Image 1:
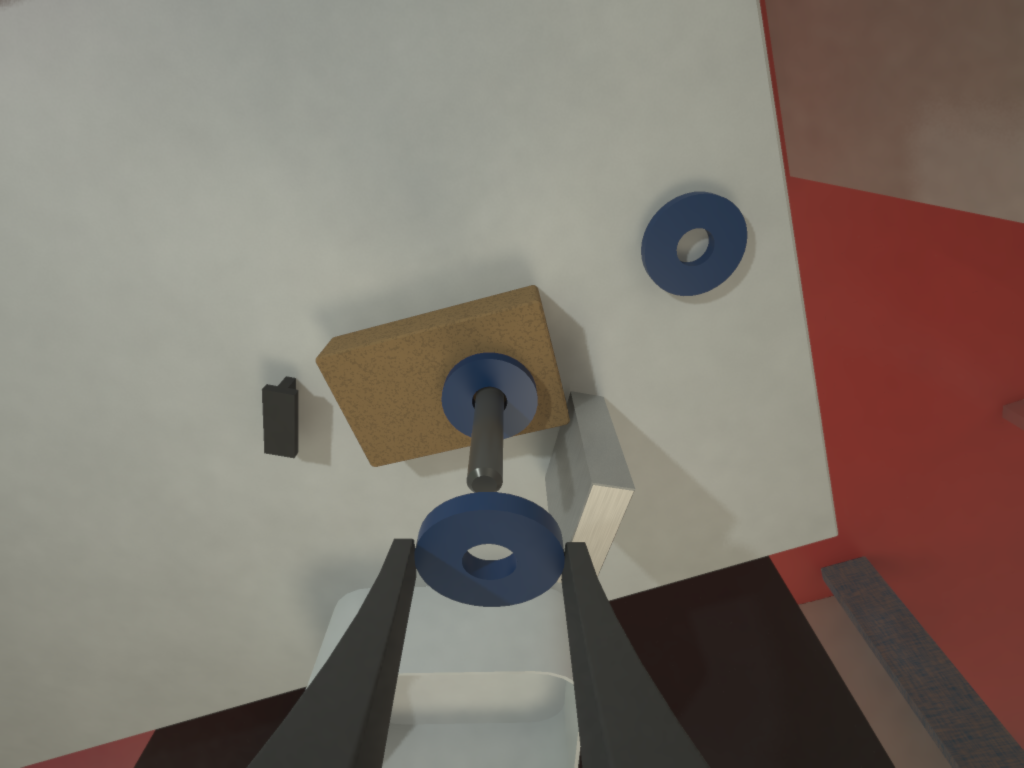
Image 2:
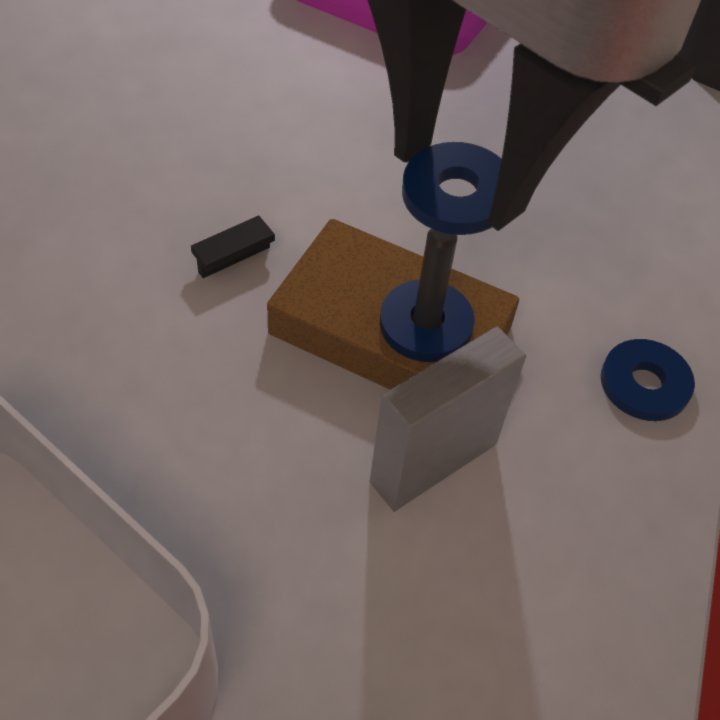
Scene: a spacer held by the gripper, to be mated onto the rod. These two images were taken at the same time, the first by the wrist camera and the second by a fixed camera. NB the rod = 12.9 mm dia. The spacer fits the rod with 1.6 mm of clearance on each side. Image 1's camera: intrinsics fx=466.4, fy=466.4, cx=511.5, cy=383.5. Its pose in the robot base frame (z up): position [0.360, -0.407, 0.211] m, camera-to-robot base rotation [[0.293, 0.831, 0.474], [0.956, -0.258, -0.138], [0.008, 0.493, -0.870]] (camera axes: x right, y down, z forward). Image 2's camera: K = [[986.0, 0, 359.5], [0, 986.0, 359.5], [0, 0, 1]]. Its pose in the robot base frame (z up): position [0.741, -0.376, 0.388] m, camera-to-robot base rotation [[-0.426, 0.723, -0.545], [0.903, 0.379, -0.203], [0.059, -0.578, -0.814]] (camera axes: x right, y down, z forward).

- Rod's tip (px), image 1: [484, 485]
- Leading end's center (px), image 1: [490, 543]
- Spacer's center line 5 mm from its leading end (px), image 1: [489, 556]
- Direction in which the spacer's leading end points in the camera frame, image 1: [0.01, -0.53, 0.85]
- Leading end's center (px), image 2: [456, 193]
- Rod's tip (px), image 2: [442, 233]
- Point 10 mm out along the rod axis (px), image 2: [446, 217]
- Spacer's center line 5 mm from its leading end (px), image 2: [458, 184]
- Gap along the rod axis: 25.5 mm
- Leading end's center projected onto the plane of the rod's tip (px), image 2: [448, 237]
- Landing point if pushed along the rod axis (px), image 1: [492, 485]
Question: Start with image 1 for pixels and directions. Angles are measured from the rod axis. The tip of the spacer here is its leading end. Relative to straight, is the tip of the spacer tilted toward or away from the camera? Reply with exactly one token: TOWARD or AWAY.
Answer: TOWARD
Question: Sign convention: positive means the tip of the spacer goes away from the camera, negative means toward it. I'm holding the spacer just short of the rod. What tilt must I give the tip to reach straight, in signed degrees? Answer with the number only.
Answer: 3
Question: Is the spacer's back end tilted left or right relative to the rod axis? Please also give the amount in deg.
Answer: Left, 1°
